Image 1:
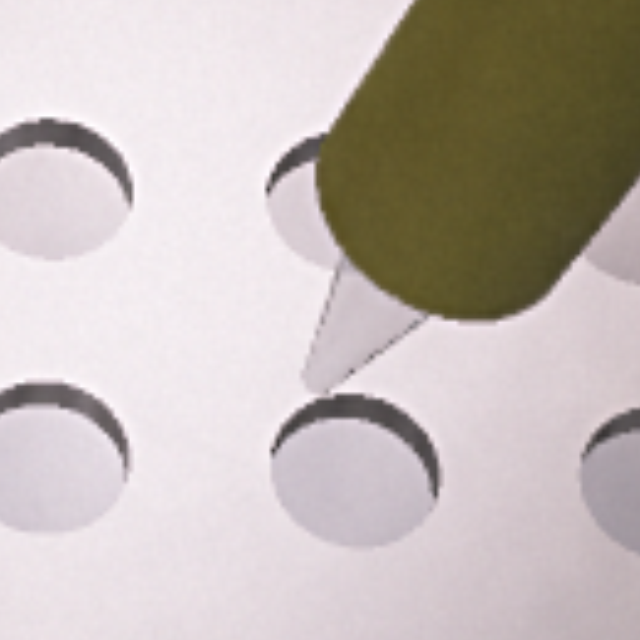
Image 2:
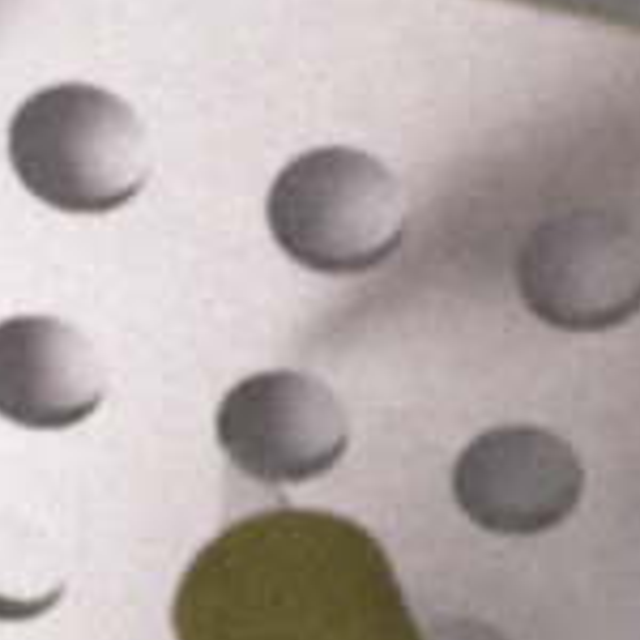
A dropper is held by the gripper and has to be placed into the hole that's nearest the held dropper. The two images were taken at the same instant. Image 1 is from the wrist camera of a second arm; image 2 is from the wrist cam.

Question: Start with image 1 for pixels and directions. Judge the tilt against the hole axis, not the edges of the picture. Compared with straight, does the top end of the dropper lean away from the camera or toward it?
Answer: away

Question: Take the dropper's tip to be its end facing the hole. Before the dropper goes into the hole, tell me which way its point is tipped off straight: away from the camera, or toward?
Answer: Toward

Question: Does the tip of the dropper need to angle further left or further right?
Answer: Further right

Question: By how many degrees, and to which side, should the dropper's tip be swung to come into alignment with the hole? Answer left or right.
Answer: 13 degrees, right

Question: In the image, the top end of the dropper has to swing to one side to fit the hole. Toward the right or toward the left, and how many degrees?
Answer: Toward the left, 13°

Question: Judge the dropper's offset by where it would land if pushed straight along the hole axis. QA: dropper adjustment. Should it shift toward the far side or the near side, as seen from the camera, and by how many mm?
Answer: Near side, 1 mm

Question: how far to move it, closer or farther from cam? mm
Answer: closer, 1 mm

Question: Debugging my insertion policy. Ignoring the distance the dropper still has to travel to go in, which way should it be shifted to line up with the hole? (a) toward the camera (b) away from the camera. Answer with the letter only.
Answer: a

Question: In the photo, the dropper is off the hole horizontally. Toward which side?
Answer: The left side

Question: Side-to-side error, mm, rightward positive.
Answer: -3 mm

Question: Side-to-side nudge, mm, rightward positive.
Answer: 3 mm
